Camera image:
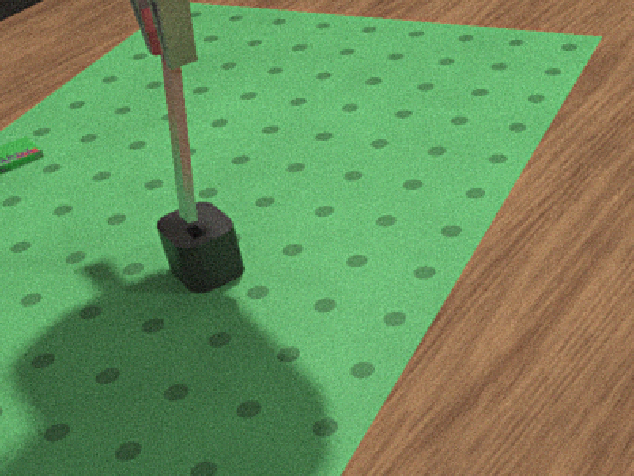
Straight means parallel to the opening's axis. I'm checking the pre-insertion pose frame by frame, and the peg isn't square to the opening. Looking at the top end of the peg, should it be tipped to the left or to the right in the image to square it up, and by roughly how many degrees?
To the left, about 9°
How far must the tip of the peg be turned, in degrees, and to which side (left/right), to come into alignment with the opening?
9 degrees, right
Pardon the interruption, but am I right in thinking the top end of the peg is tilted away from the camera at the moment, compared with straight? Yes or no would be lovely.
Yes
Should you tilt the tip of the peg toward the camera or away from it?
away
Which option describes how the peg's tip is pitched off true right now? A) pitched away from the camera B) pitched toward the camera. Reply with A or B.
B
